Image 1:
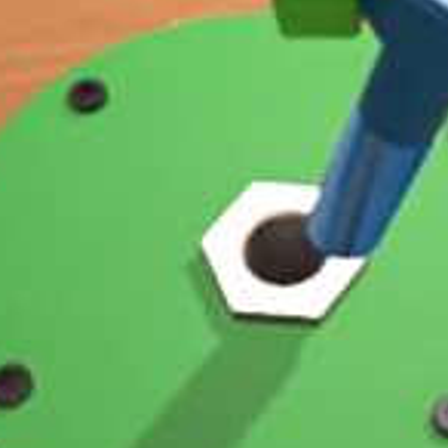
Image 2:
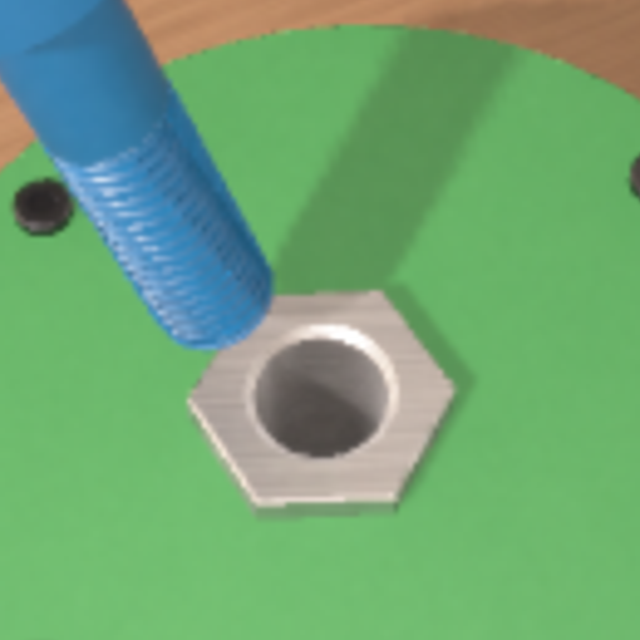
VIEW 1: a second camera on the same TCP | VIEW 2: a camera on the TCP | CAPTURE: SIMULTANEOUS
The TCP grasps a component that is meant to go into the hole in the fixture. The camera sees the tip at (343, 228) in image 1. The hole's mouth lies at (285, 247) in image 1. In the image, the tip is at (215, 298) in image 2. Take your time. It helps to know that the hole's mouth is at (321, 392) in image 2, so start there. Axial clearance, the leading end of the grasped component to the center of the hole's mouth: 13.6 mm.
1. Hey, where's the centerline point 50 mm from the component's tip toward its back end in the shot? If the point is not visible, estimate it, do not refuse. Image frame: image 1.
(440, 32)

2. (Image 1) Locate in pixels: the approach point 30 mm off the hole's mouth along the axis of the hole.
(278, 142)

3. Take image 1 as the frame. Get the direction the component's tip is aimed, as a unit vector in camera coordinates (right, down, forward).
[-0.34, 0.52, 0.78]

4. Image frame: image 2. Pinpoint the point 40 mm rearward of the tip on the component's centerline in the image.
(71, 55)

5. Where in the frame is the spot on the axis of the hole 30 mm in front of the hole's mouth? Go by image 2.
(317, 234)

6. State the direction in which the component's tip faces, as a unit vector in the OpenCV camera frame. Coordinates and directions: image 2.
[0.34, 0.55, 0.76]

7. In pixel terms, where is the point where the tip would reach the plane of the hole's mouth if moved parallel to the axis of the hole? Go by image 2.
(223, 364)

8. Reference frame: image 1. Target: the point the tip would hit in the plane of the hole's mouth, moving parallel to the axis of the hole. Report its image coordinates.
(343, 271)

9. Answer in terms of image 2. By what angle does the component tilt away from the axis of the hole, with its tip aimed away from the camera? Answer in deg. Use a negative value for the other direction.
-1

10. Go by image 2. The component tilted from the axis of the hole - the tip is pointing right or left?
Right

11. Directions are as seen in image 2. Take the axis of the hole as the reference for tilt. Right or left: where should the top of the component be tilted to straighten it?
right

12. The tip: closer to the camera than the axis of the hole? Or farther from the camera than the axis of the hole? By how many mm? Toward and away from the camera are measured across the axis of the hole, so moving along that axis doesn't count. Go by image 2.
Farther, 4 mm

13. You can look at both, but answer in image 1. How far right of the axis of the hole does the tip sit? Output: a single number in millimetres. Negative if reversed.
9

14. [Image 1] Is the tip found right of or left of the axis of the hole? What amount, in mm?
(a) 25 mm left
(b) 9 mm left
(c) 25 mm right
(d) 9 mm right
d

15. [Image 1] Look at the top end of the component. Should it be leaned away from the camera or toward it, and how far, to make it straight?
Away from the camera, 2 degrees
